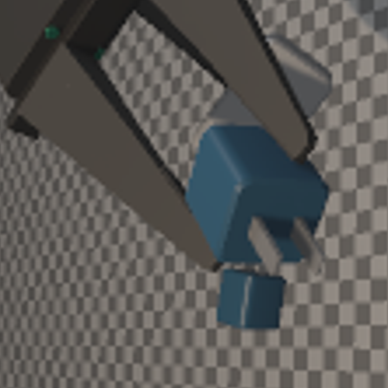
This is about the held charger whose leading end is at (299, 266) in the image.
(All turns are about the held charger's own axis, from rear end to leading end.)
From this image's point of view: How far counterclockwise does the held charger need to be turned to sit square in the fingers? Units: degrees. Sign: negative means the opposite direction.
-23
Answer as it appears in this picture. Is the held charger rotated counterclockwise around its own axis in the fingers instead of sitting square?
yes
